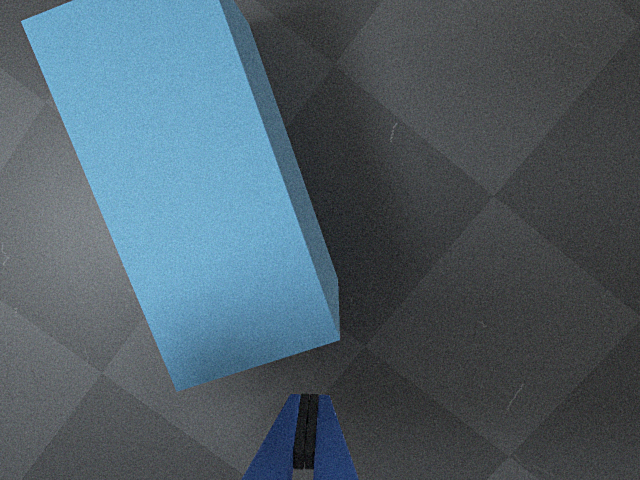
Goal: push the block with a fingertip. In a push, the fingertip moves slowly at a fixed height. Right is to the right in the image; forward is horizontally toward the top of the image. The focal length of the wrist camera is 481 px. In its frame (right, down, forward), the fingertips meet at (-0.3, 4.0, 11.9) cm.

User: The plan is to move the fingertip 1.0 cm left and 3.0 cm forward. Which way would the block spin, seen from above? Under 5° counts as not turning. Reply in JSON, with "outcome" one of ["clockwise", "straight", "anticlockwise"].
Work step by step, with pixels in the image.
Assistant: The push goes from (309, 401) to (265, 283).
In the image, it goes mostly up.
The center of mass is at (217, 181). Projected to the push's height, it's at (226, 179).
The push's line passes through the center of mass.
Pushing up, through the center of mass, slides it with almost no turn.
Answer: {"outcome": "straight"}
